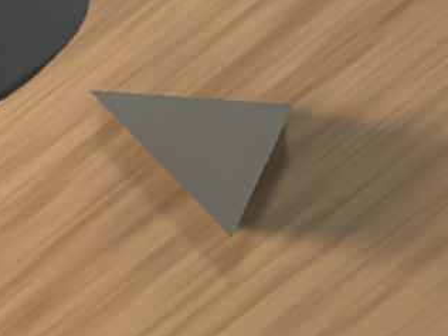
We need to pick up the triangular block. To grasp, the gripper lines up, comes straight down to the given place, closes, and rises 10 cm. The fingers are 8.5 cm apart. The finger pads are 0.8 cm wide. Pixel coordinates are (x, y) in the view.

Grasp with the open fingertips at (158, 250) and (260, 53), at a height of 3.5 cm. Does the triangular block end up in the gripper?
Yes
